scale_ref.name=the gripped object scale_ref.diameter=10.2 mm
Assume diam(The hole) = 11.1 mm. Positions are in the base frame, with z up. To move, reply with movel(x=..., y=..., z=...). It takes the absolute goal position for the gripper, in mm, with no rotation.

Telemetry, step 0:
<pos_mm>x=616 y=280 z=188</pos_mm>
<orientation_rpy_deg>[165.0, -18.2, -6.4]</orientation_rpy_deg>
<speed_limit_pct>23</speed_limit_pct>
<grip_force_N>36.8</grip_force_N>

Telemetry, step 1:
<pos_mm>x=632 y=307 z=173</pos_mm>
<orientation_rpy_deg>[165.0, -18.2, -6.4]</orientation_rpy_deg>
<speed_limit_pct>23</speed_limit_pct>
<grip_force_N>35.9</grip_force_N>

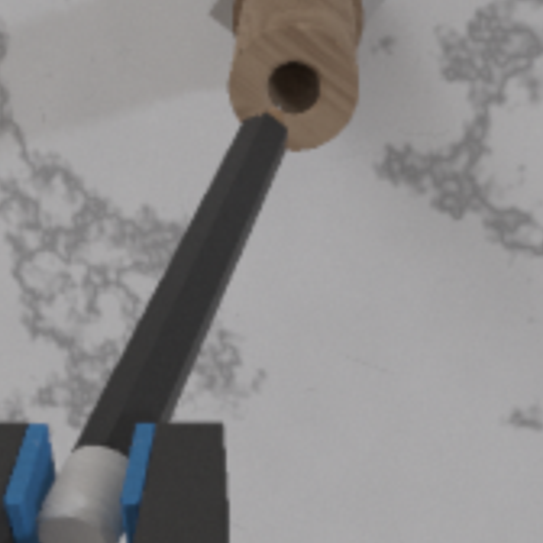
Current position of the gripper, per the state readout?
x=632 y=307 z=173
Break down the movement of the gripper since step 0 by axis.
x=16 y=27 z=-15
